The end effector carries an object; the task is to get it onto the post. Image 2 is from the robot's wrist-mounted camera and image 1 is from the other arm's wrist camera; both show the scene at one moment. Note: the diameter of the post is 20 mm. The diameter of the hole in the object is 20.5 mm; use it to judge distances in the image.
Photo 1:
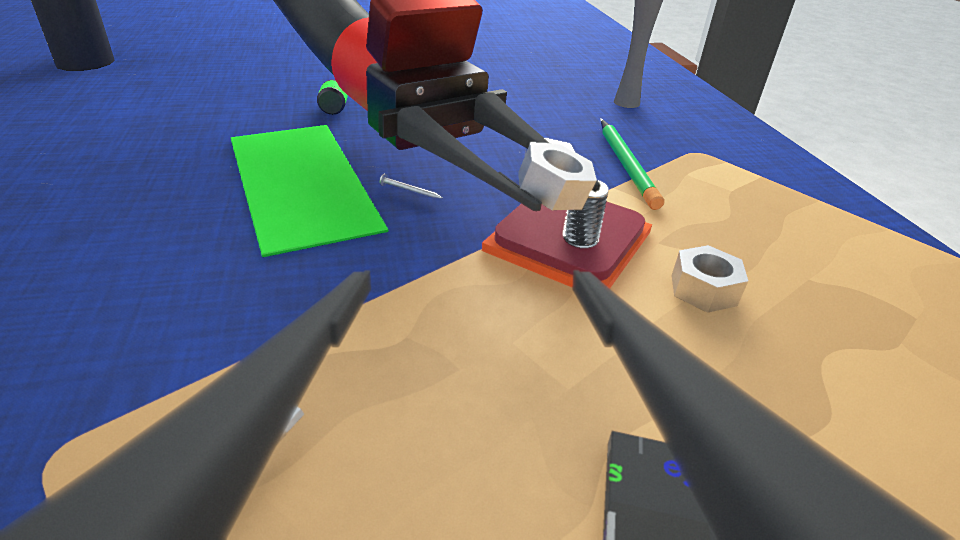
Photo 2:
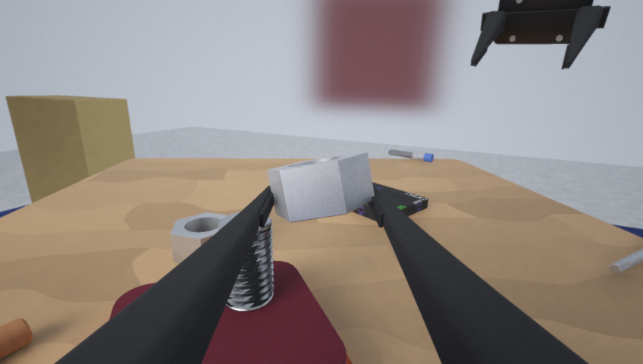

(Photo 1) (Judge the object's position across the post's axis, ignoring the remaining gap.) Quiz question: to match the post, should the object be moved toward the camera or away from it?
Away from it
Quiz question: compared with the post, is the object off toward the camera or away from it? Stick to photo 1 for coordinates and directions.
Toward it
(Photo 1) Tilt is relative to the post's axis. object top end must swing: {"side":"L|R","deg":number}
{"side":"L","deg":15}
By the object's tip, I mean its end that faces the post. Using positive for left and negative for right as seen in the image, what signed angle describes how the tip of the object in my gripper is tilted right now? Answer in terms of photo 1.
15°
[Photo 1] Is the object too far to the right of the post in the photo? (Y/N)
N
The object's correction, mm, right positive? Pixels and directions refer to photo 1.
19.9 mm
